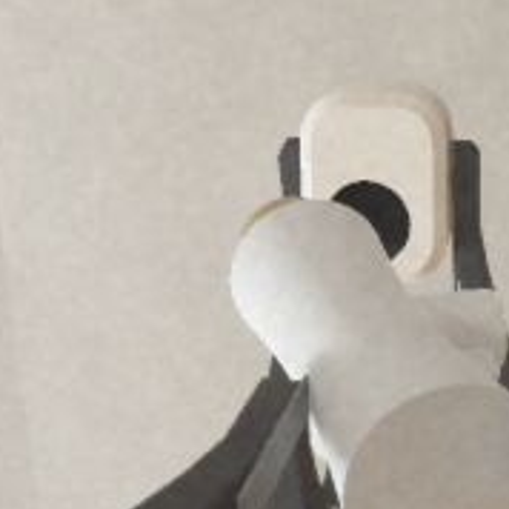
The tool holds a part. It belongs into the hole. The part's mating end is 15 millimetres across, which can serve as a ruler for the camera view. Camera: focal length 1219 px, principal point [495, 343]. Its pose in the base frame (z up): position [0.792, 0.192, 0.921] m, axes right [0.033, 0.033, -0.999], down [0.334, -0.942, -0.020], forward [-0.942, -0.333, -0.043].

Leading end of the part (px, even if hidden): [289, 243]
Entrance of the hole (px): [367, 224]
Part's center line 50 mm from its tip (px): [390, 395]
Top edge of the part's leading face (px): [287, 197]
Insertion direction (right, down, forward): [0.04, -0.33, 0.94]
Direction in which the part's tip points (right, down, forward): [-0.37, -0.41, 0.83]
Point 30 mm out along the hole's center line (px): [338, 271]
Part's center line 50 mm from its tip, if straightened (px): [195, 360]
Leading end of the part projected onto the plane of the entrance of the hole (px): [327, 195]

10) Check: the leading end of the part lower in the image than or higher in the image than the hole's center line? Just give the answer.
Higher

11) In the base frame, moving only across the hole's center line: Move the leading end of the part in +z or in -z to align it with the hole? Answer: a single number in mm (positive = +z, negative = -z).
-6.9

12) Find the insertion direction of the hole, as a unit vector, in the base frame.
[-1.00, 0.00, -0.08]

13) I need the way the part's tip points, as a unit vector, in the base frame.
[-0.93, 0.10, 0.34]

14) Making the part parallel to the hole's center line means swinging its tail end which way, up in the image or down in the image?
Up

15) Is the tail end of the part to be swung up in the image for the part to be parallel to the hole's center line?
Yes

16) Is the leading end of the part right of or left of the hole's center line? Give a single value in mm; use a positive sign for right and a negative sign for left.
-6.8

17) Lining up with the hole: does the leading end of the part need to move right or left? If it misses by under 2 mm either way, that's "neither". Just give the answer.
Right

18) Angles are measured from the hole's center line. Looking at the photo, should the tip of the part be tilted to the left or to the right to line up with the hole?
To the right.

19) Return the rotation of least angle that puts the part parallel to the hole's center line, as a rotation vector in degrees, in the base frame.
[0, -24, 6]
